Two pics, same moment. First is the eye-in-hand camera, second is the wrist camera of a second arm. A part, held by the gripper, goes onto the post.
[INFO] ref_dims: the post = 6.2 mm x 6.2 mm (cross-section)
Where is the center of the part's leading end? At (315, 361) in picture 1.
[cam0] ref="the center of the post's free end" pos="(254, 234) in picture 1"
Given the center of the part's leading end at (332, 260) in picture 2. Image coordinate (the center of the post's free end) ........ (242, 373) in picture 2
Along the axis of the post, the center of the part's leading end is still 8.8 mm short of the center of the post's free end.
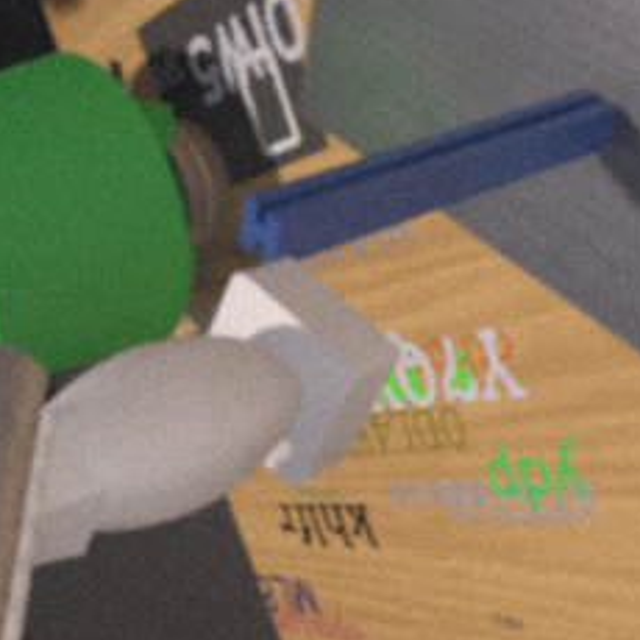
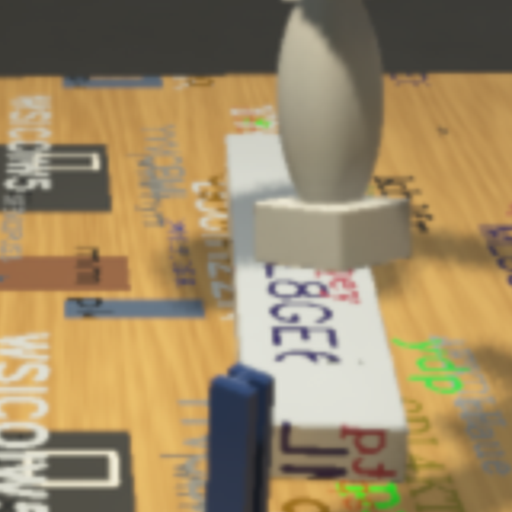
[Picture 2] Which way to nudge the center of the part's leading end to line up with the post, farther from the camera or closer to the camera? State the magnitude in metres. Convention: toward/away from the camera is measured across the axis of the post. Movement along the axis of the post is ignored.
0.0178 m closer

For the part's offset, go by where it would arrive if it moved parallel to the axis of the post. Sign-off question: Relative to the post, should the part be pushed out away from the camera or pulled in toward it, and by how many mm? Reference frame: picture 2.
In toward the camera, 17.8 mm

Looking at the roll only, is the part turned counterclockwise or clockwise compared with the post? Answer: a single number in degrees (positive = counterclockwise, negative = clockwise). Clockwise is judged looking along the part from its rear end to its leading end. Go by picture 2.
-9

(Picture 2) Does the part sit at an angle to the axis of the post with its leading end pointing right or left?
right

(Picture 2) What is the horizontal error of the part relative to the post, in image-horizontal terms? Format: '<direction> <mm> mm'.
right 10.9 mm

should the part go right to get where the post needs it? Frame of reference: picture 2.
no

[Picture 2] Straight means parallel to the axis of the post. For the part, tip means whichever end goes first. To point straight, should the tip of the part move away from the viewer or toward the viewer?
away
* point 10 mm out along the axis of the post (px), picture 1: (180, 259)
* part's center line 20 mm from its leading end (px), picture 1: (184, 421)
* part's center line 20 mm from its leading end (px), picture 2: (330, 113)
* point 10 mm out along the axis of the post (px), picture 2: (245, 304)
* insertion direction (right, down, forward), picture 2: [0.02, 0.92, 0.39]
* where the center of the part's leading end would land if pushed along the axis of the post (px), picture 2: (328, 317)
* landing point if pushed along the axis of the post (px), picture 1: (379, 334)

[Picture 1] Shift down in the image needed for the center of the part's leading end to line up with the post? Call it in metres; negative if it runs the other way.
-0.0145
